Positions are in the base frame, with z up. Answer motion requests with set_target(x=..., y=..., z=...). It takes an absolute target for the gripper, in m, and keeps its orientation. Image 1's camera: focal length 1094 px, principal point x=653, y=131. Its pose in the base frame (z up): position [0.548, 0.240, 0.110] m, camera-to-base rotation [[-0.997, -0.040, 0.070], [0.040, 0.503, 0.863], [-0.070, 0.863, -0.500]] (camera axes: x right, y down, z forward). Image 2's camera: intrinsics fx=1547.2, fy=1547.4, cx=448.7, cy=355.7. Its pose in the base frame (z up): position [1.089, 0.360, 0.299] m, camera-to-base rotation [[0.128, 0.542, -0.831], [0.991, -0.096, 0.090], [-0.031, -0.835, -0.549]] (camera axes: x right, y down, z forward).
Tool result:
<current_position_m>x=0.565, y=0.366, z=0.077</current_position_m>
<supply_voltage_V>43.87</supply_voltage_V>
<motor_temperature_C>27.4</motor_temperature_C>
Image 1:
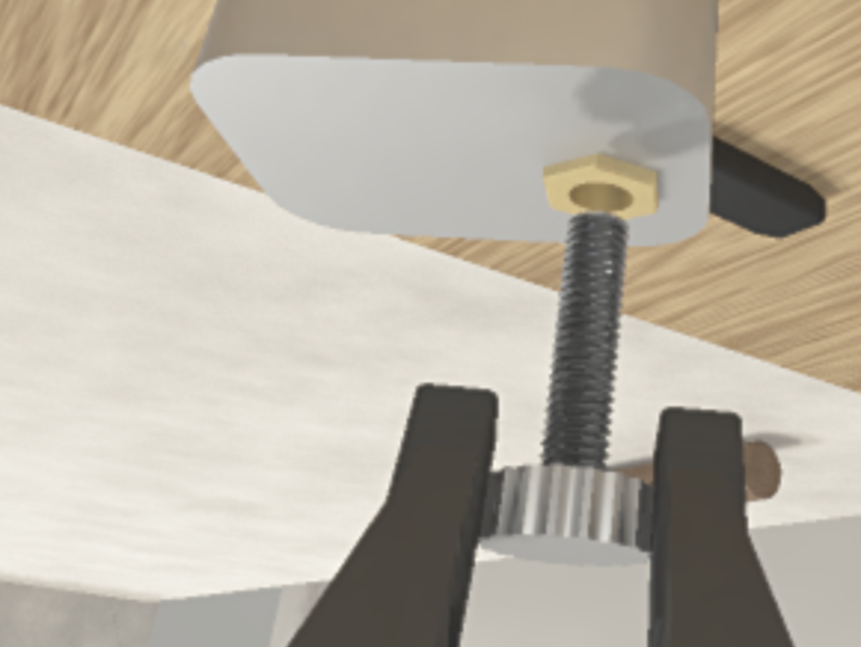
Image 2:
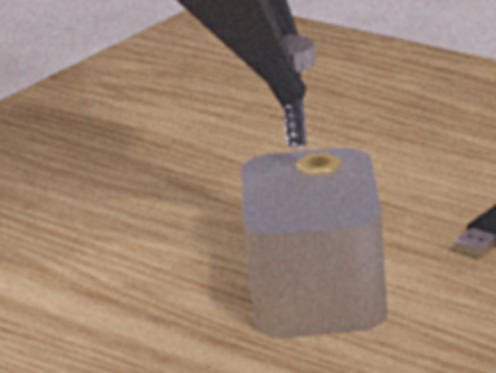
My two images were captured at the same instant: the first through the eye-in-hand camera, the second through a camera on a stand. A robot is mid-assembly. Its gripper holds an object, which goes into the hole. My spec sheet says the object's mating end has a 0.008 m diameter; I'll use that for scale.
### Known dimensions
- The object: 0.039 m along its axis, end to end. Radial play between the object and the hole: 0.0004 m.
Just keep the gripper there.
set_target(x=0.565, y=0.366, z=0.077)
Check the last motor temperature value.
27.4 C
